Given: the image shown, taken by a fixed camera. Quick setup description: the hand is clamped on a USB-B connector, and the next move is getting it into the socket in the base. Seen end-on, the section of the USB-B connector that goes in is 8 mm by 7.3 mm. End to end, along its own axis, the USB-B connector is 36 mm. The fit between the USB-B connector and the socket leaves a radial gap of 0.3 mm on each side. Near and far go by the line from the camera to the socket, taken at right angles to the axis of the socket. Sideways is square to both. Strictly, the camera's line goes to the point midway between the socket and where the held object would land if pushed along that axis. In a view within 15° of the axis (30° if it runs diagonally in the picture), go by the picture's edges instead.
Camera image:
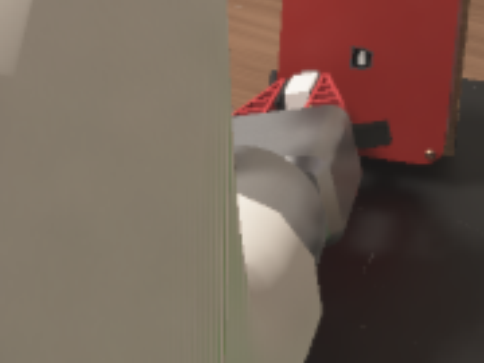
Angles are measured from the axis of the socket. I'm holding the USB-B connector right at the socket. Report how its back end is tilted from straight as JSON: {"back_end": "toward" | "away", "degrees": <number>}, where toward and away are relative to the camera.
{"back_end": "toward", "degrees": 8.4}
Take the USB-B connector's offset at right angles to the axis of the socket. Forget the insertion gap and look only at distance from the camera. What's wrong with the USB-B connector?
Too far from the camera.
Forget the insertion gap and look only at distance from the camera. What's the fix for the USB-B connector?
Move it toward the camera.
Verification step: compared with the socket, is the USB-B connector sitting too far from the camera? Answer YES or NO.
YES
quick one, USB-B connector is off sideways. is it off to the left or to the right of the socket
to the left
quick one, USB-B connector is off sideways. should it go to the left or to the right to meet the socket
to the right
